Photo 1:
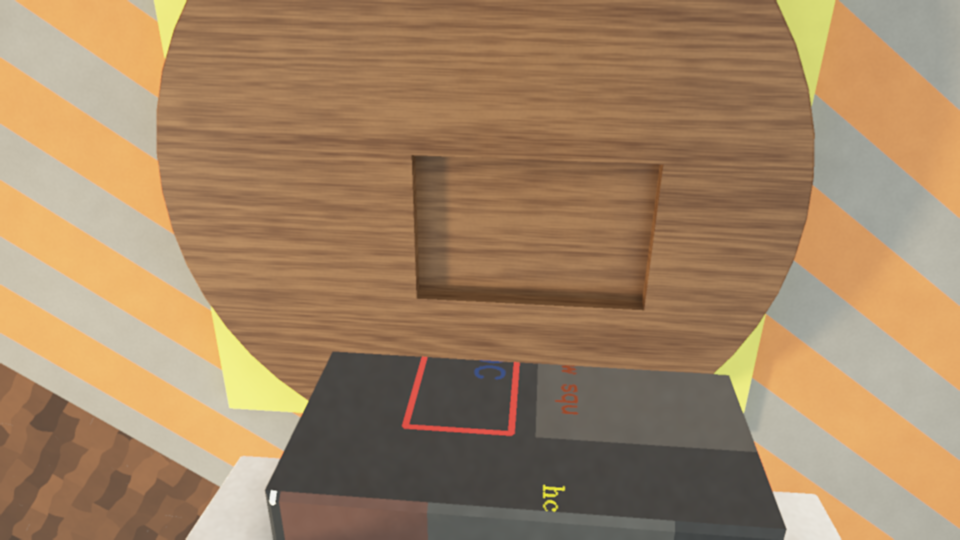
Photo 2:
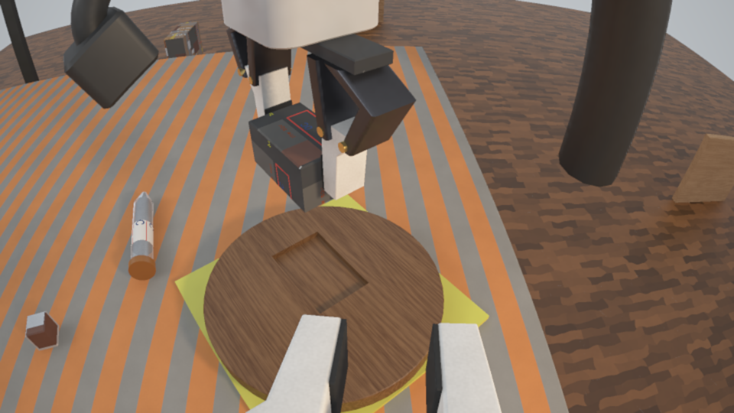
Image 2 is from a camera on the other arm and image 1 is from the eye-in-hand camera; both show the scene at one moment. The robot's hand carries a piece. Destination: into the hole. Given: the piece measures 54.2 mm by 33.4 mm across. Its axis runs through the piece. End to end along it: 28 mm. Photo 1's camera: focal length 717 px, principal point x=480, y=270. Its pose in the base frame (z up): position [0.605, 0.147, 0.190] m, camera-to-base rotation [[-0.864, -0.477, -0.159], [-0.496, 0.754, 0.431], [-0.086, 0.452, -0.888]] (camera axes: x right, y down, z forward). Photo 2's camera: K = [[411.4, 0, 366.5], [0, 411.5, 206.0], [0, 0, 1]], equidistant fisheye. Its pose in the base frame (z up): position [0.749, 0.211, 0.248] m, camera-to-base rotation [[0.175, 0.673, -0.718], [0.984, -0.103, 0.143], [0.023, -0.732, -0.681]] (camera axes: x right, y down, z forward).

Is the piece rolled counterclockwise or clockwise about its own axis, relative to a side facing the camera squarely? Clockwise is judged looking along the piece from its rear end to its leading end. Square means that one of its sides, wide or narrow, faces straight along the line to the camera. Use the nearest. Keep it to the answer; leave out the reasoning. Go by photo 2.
counterclockwise
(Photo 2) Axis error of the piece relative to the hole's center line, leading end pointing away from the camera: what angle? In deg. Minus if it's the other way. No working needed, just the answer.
0
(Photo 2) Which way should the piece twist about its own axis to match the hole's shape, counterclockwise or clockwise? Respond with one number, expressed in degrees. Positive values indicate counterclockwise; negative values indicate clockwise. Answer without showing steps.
0
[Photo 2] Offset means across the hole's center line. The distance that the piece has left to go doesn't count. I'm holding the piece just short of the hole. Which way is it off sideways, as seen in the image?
Left.
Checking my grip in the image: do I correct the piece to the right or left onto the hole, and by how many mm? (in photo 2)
Right, 3.1 mm
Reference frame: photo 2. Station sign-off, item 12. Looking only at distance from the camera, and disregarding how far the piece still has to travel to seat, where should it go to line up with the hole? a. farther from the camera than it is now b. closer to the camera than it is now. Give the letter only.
a
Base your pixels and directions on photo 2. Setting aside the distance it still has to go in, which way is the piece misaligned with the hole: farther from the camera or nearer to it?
Nearer
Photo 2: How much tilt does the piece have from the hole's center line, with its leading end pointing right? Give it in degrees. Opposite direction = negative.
0
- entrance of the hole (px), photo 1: x=532, y=235
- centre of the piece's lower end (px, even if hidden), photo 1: x=522, y=453
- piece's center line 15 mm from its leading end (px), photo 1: x=518, y=532
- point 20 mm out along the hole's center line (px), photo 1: x=530, y=270
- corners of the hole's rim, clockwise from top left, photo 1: x=411, y=155, x=663, y=164, x=644, y=310, x=416, y=298
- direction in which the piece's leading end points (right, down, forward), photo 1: [0.09, -0.45, 0.89]
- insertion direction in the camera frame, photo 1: [0.09, -0.45, 0.89]
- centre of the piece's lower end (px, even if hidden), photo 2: x=303, y=173
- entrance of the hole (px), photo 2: x=318, y=269
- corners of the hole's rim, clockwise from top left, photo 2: x=271, y=256, x=317, y=231, x=368, y=282, x=320, y=313
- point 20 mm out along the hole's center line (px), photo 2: x=316, y=250
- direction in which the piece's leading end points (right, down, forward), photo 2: [-0.03, 0.73, 0.68]
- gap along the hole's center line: 86.6 mm
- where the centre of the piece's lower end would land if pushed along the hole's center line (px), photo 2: x=314, y=271
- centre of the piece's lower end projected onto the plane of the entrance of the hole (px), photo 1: x=533, y=223
